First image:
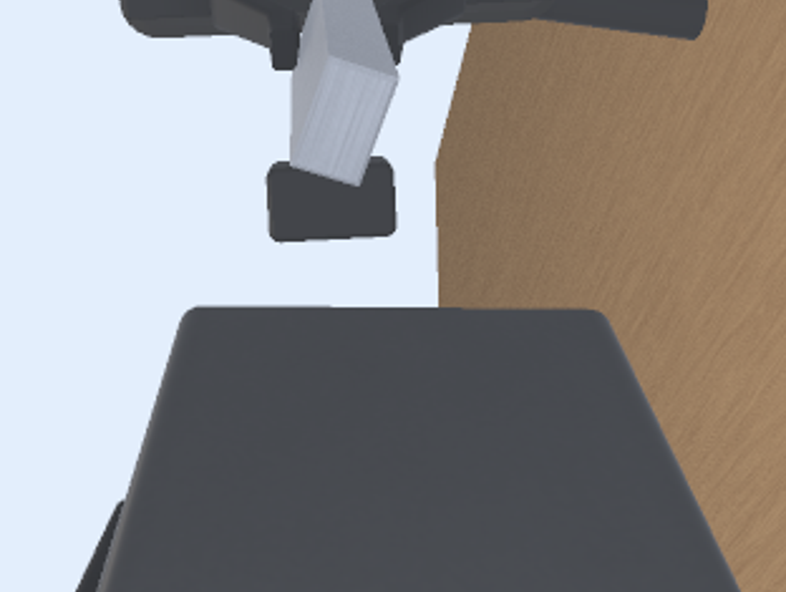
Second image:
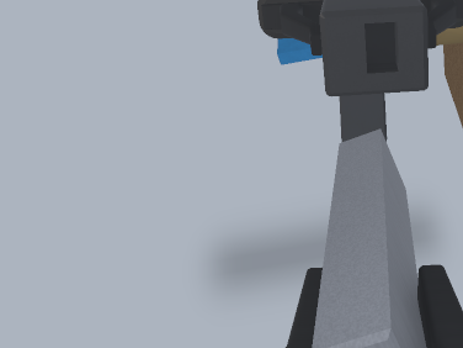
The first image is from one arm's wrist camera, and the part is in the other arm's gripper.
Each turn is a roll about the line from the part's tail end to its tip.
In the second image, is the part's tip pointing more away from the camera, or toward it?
Away
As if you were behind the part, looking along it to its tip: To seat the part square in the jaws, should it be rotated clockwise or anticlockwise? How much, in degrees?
22 degrees clockwise
